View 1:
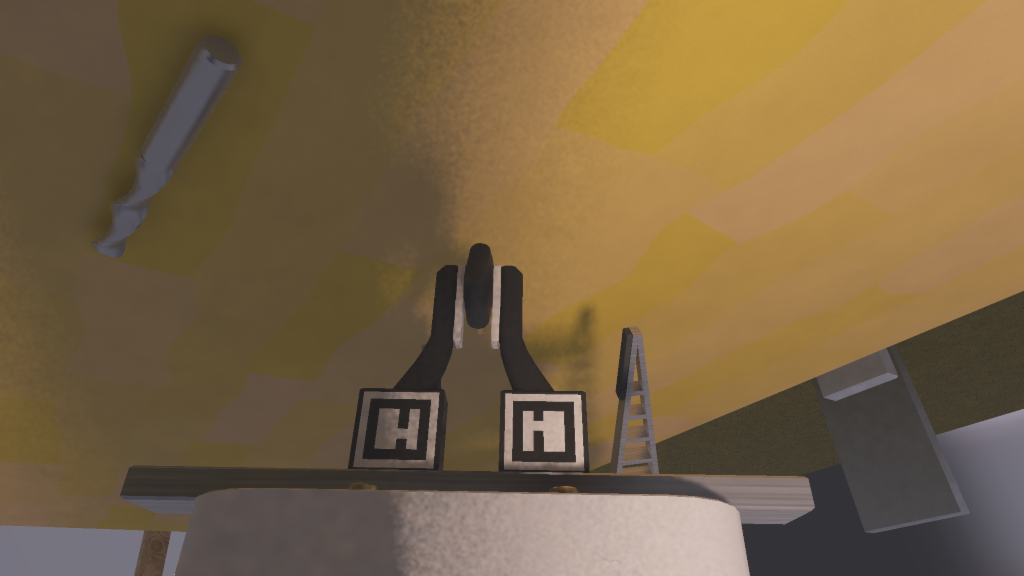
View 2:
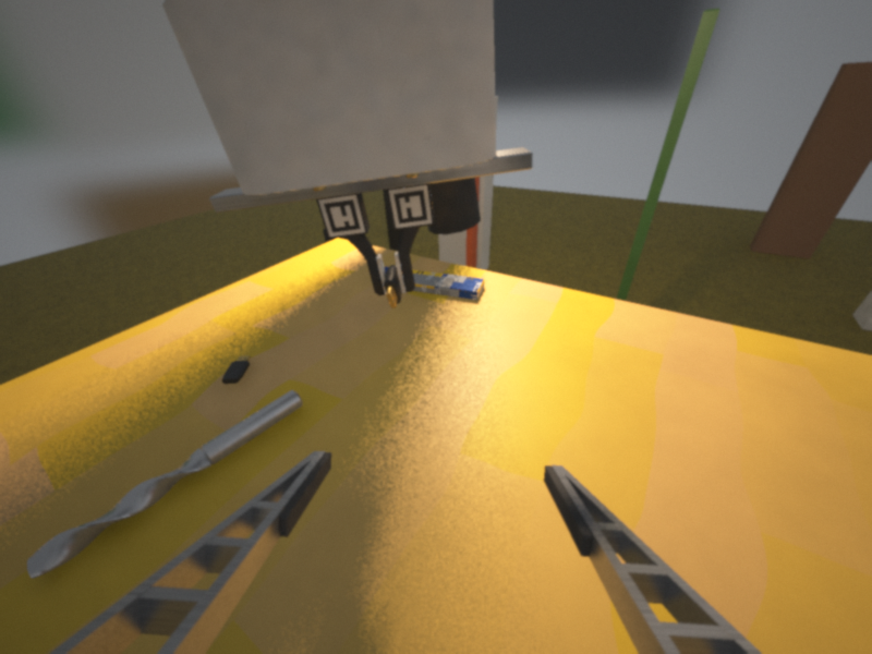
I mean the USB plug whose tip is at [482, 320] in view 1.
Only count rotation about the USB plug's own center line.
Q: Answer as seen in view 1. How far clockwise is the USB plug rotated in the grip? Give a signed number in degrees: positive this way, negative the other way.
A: 8
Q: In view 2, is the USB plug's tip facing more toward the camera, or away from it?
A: Toward
